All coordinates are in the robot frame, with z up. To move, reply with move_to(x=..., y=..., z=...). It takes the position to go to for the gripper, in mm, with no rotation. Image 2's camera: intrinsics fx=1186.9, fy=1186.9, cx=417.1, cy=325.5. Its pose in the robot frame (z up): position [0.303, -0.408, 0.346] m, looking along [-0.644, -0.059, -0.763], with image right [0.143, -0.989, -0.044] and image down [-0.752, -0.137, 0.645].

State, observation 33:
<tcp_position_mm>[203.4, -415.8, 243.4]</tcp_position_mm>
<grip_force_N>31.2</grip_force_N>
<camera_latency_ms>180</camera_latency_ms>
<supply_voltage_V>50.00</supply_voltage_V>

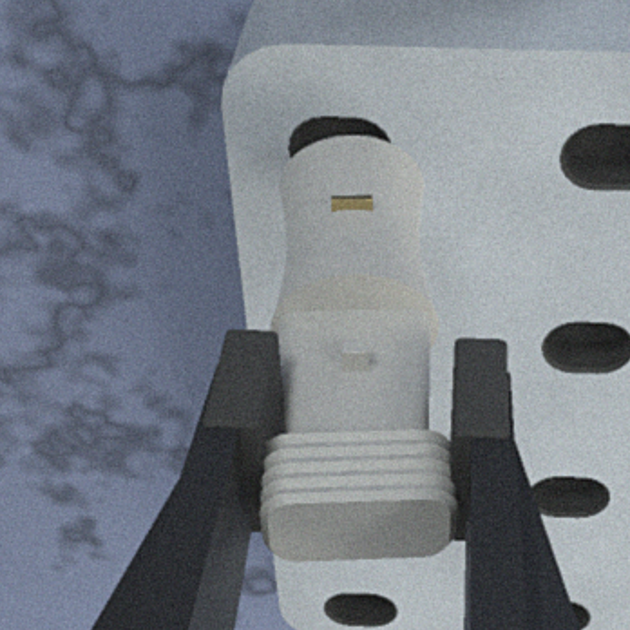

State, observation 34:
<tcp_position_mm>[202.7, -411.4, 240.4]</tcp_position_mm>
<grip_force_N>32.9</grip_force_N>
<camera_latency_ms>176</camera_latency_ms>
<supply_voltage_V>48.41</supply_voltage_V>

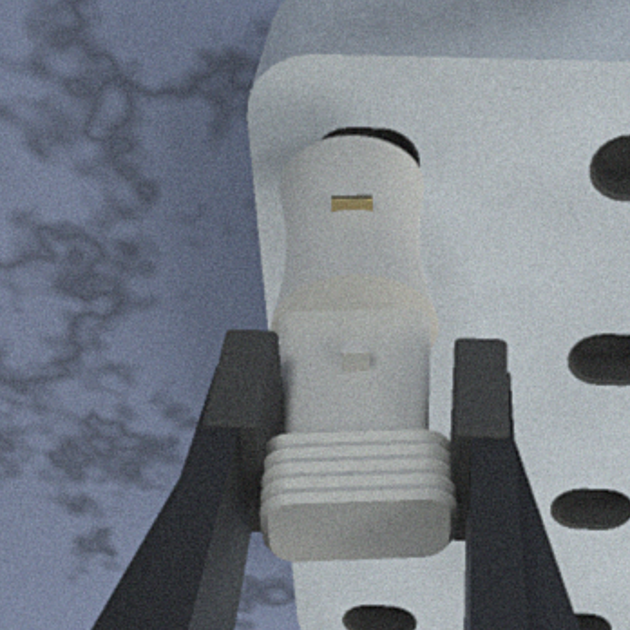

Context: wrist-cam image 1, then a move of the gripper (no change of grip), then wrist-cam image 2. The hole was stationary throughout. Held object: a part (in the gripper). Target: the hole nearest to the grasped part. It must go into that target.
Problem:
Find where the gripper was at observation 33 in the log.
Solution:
[203.4, -415.8, 243.4]
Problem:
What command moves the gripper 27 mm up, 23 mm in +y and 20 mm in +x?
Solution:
move_to(x=222.7, y=-388.4, z=267.4)
